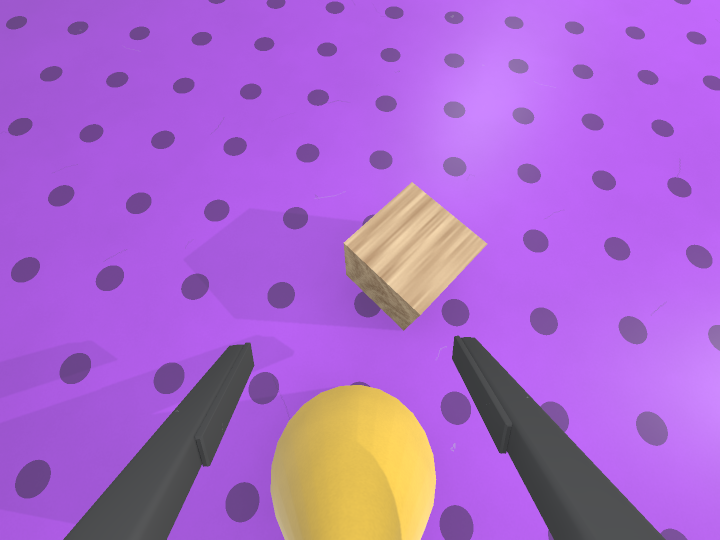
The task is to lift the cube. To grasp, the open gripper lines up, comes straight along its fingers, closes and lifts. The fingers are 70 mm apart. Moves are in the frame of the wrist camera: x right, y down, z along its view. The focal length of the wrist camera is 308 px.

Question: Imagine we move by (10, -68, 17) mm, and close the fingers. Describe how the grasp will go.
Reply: The fingers miss it, and close on air.

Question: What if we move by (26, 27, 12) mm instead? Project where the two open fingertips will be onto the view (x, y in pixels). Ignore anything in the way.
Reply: (330, 416) and (509, 409)

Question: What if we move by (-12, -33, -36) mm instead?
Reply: (147, 253) and (449, 245)

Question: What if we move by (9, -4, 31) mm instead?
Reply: (297, 326) and (451, 321)

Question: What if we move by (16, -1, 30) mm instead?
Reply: (313, 332) and (468, 327)

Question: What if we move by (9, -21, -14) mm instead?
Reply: (266, 298) and (496, 291)

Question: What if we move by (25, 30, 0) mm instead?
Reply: (326, 441) and (524, 432)

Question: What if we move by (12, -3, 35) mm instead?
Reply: (306, 326) and (456, 321)
